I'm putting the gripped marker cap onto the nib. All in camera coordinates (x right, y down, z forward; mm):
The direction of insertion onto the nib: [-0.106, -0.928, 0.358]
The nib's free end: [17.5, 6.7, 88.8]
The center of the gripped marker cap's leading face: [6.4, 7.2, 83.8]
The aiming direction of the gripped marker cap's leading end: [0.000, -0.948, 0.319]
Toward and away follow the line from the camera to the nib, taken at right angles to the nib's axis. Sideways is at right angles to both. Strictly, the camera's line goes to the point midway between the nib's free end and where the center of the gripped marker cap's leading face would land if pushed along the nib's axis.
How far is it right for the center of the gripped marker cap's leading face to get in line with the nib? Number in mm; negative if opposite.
10.3
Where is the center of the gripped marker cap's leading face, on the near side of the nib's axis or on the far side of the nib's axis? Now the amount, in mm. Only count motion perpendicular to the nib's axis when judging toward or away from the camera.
6.4 mm to the near side
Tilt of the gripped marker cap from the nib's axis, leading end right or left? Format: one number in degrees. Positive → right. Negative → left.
6
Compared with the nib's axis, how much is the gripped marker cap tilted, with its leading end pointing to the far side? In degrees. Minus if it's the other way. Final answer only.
-1
